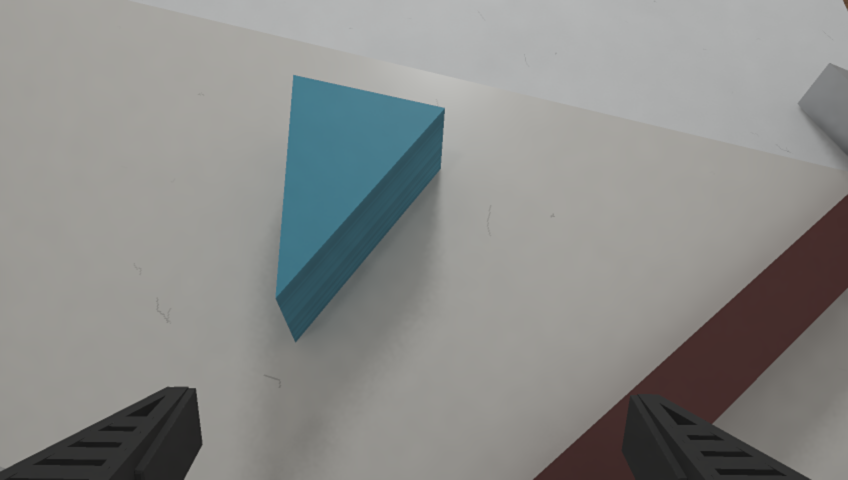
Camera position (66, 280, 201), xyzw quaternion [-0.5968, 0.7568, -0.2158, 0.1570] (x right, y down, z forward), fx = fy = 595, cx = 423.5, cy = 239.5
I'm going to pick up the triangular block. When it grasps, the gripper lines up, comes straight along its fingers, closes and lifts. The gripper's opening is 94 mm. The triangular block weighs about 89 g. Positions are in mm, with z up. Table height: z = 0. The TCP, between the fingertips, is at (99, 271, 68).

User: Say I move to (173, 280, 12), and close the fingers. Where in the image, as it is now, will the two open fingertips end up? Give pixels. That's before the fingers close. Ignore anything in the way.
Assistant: (211, 260) and (472, 265)

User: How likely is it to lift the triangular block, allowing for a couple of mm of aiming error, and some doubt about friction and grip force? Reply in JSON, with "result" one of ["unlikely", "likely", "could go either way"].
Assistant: {"result": "likely"}

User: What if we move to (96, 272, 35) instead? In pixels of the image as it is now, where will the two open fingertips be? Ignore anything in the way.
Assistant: (236, 459) and (589, 464)

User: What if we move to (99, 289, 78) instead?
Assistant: (93, 423) and (559, 431)
